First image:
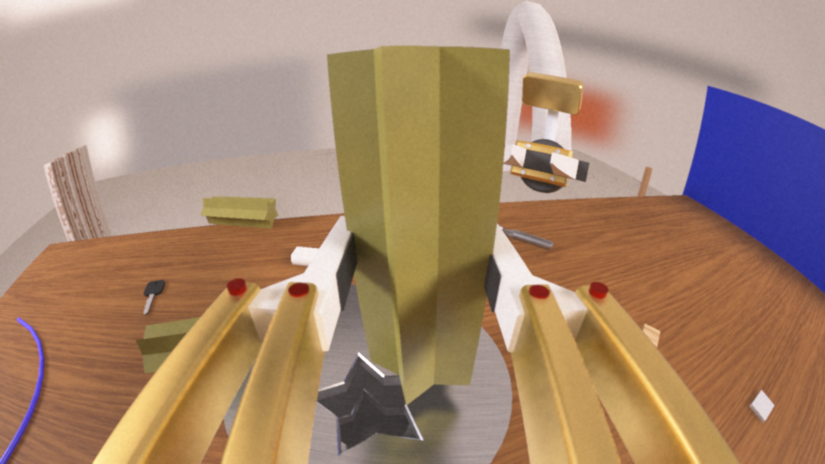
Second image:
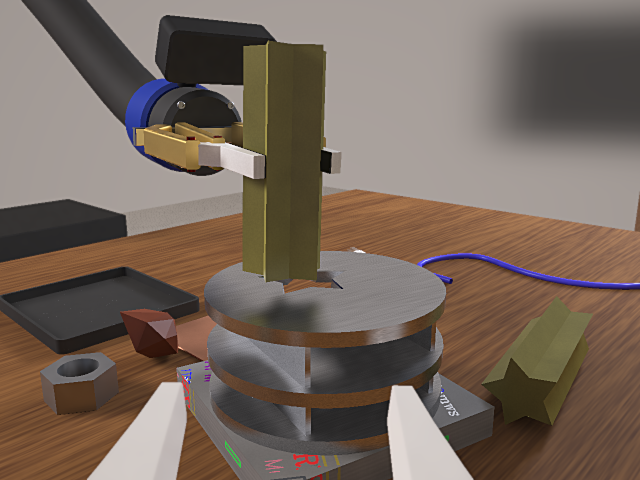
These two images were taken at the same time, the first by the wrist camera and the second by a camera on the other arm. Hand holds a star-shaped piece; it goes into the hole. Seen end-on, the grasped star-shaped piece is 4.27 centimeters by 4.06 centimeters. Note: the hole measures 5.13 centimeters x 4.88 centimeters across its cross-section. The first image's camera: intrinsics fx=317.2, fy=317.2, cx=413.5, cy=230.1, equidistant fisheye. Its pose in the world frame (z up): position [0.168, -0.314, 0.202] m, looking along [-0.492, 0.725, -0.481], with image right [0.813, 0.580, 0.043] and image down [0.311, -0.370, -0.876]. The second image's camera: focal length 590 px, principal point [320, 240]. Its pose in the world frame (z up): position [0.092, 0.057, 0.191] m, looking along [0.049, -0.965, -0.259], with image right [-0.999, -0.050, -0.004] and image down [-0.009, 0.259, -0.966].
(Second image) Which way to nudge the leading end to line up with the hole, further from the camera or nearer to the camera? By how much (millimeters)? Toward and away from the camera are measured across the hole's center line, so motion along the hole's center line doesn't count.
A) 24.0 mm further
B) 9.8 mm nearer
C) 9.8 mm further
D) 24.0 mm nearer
A

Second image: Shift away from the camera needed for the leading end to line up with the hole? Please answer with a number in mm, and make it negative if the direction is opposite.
24.0

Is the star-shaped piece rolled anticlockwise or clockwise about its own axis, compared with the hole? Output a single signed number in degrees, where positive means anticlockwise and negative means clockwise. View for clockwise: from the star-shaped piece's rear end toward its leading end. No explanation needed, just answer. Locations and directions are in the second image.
1.8

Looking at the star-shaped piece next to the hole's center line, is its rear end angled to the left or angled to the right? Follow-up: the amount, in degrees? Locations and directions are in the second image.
Right, 2.1°

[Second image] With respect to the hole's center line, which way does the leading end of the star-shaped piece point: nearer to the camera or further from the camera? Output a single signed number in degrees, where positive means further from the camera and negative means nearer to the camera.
-4.1

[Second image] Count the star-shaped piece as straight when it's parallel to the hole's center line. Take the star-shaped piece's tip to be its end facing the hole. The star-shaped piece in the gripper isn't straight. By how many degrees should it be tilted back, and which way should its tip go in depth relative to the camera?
4.1°, tip away from the camera
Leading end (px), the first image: [423, 361]
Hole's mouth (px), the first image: [369, 401]
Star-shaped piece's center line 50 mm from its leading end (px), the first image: [423, 269]
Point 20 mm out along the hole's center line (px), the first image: [366, 375]
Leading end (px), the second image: [284, 272]
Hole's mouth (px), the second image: [305, 278]
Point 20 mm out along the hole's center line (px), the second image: [305, 244]
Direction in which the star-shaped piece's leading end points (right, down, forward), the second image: [-0.03, 0.98, 0.19]
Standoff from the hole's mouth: 11.3 mm
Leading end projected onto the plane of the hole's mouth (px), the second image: [284, 292]
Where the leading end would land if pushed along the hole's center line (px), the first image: [422, 376]

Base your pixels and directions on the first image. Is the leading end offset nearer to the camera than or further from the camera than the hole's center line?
Further
